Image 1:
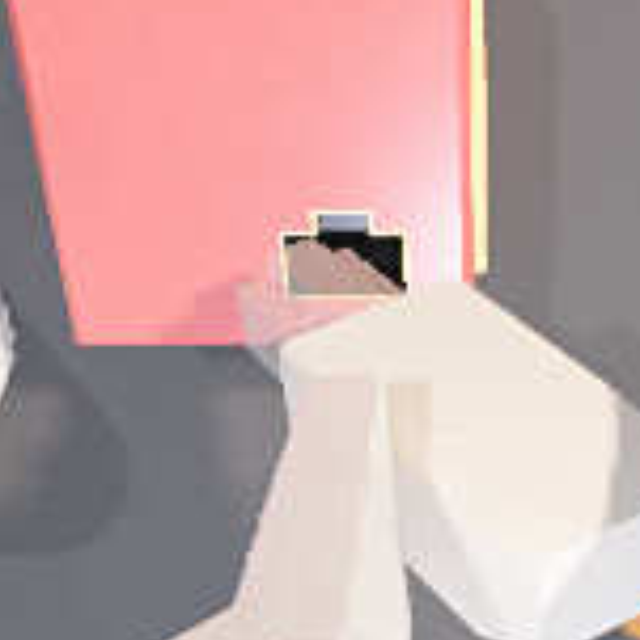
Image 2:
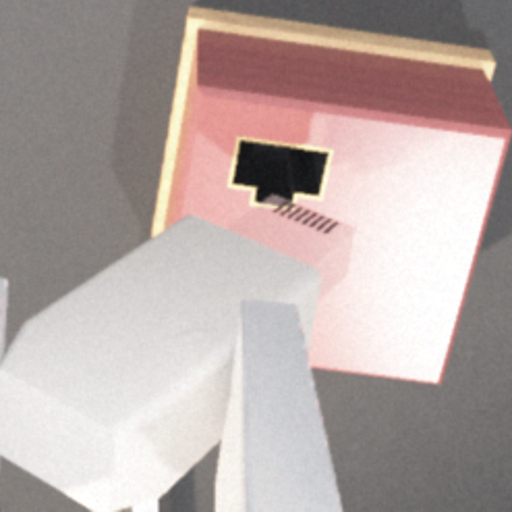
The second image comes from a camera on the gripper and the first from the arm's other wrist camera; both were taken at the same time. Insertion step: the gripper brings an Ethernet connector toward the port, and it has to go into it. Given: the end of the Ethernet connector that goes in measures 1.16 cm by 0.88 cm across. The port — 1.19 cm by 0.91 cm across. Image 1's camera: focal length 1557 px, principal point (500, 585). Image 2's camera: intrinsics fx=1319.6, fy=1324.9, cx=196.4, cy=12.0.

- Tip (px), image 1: (295, 297)
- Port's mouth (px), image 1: (345, 265)
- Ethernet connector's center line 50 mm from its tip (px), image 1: (621, 571)
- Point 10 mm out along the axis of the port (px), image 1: (338, 315)
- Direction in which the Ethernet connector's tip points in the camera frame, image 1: [-0.56, -0.52, 0.65]
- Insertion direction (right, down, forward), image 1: [0.00, -0.63, 0.77]
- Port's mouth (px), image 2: (280, 168)
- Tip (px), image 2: (310, 233)
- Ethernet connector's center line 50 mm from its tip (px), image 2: (51, 438)
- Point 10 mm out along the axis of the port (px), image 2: (284, 208)
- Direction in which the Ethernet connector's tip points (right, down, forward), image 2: [0.55, -0.25, 0.80]
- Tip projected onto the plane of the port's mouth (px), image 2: (304, 188)
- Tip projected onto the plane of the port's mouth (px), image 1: (306, 243)
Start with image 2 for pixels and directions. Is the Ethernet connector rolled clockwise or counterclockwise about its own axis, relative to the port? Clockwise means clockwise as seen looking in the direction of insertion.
Counterclockwise
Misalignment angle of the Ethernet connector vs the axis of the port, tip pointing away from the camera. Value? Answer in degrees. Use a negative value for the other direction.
10
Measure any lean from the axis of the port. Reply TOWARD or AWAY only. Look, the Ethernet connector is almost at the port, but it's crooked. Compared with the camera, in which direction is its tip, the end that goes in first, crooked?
AWAY
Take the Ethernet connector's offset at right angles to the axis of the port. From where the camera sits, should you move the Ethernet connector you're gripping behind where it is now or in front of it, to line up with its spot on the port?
In front
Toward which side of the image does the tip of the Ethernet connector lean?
Right
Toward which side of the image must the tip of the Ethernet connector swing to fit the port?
Left
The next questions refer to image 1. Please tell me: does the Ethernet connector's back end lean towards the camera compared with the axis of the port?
Yes
